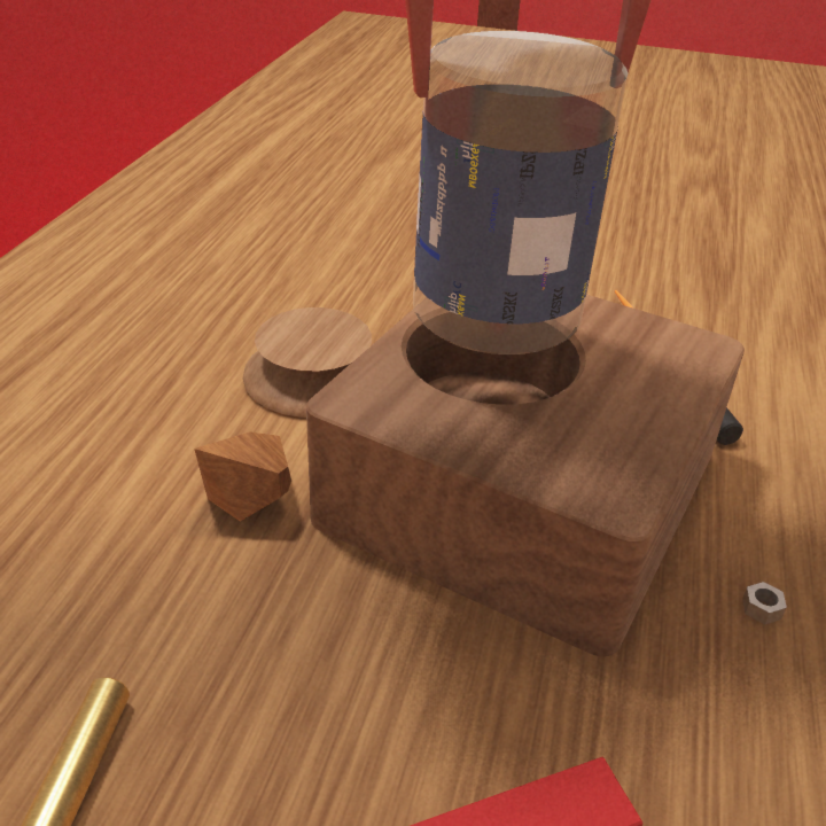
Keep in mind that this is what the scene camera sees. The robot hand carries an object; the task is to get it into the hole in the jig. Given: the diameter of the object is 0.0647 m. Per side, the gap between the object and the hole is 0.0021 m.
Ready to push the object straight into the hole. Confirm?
Yes. It's lined up and straight, so push it straight in.
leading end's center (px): (496, 310)
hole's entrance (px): (493, 349)
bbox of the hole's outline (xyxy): [407, 304, 580, 400]
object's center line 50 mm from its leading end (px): (511, 187)
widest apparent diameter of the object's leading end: 158 px
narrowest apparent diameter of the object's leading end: 81 px
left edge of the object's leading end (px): (418, 302)
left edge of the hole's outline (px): (407, 339)
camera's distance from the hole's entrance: 35.9 cm
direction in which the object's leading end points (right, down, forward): [-0.05, 0.79, 0.61]
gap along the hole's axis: 17.7 mm
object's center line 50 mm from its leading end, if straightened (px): (510, 187)
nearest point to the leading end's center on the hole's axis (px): (497, 310)
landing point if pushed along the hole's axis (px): (492, 349)
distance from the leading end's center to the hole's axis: 0.3 mm
